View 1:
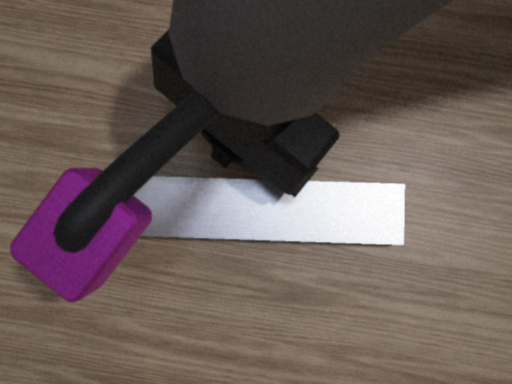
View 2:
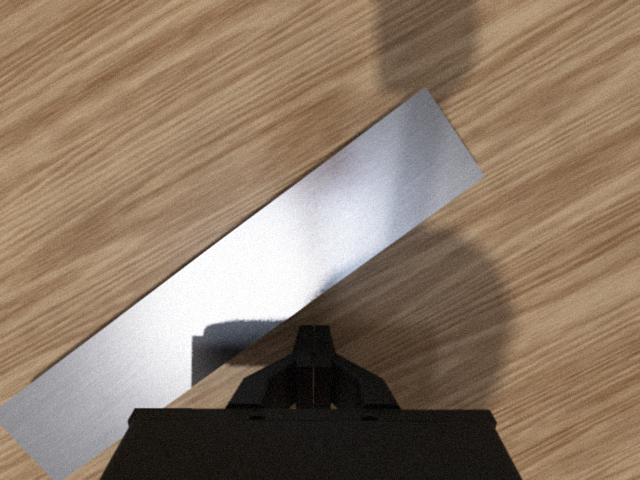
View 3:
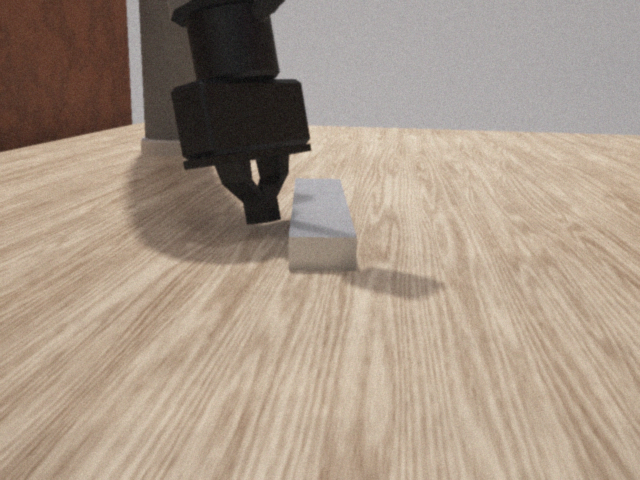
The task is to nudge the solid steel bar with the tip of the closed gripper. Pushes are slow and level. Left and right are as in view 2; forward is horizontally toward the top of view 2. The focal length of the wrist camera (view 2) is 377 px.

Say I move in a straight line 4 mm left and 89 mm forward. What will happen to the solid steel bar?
It slides, and turns counterclockwise by about 30° (seen from above).
